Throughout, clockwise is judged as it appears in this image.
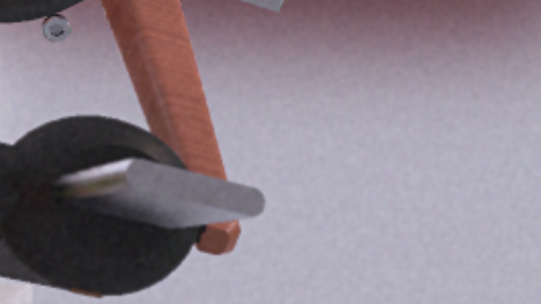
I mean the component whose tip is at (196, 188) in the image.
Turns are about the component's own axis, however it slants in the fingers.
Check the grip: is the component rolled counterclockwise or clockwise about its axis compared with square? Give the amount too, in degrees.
counterclockwise, 1°
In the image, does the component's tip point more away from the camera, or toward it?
toward
